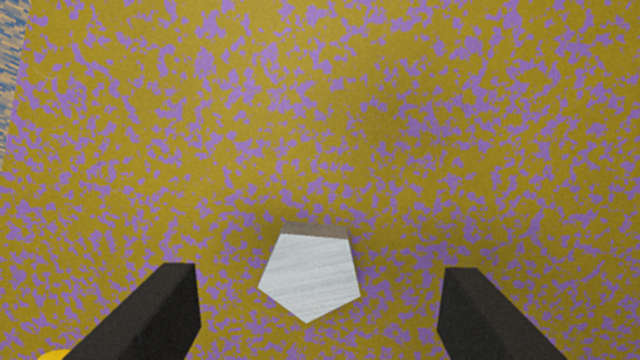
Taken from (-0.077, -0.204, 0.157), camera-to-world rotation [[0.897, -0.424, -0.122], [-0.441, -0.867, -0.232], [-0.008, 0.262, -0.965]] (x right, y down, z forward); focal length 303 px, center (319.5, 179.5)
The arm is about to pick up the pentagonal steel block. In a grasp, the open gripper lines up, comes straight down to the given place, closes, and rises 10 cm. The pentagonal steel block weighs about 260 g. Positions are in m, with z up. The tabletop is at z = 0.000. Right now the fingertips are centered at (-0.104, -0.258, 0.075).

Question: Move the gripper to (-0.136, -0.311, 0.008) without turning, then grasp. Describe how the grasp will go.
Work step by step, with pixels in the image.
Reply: Open fingertips: (245, 314) and (376, 317)
Their height above the table: 0.008 m
Way in: clear.
The fingers overlap it by 0.009 m from their tips.
They meet a corner or a slope.
That's too steep for friction to hold.
Answer: It slips out as the fingers close.

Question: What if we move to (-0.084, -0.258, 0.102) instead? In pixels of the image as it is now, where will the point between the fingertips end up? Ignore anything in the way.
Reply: (402, 338)

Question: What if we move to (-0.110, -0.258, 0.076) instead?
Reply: (303, 307)
